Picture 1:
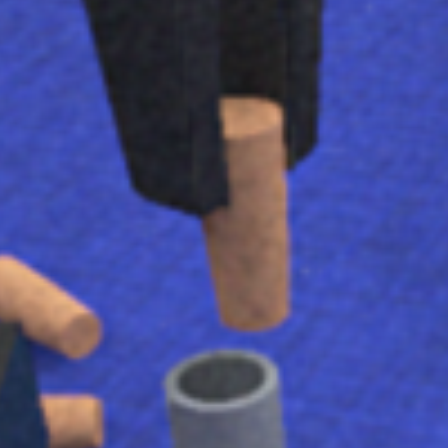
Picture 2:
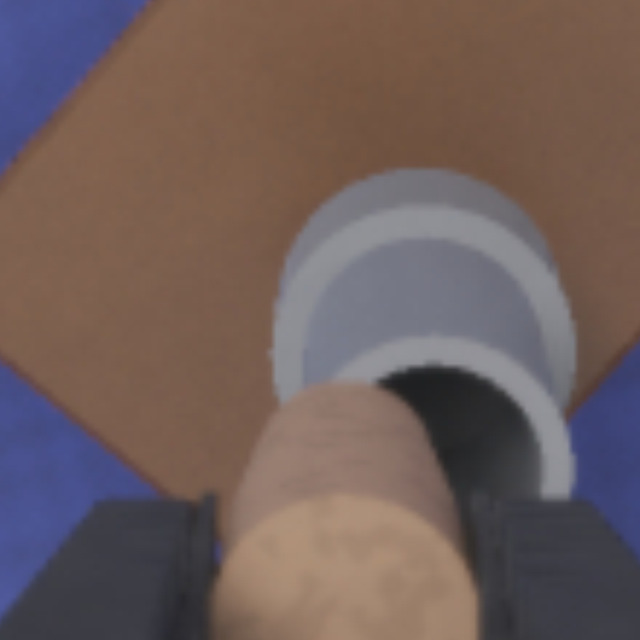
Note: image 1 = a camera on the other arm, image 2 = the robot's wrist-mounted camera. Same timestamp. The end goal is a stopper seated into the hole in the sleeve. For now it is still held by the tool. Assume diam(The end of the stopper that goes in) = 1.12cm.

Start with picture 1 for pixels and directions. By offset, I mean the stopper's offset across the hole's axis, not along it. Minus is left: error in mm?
5 mm
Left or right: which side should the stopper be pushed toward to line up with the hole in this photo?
left
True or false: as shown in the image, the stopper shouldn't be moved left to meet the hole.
False
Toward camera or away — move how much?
2 mm toward the camera.
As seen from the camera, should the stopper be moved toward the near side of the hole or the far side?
near
